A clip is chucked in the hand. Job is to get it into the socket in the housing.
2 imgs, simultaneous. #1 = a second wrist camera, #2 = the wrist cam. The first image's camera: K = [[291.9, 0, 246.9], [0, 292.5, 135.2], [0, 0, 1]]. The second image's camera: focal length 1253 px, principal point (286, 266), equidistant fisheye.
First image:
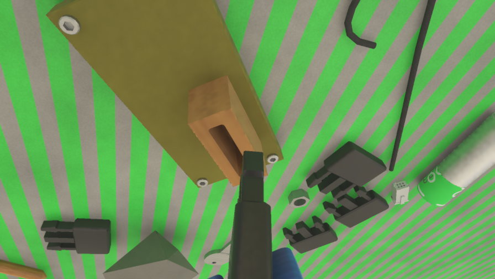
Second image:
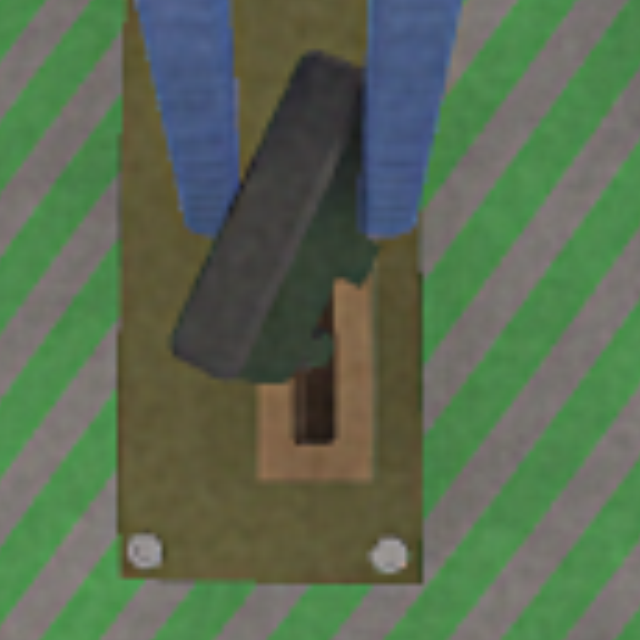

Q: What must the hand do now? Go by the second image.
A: Swing the clip's rear end 9° to the right, pivoting on its leading end. Twist it 26° anticlockwise, as seen from its rear end. Shift the clip 8.2 mm to the left and 9.9 mm toward the bottom of the picture. Then guide it straight in.
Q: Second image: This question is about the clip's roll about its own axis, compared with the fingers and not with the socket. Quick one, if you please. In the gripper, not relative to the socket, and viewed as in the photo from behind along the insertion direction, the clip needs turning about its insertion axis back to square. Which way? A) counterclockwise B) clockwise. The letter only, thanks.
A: A
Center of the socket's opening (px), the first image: (232, 153)
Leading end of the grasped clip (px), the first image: (249, 180)
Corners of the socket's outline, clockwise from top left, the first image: (207, 129), (223, 123), (253, 172), (239, 177)
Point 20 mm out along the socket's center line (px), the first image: (236, 191)
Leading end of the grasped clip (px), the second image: (353, 258)
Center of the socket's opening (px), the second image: (313, 338)
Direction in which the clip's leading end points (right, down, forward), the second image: [0.28, 0.11, 0.95]
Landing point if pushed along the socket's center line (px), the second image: (365, 274)
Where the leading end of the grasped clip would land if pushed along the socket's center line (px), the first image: (241, 131)
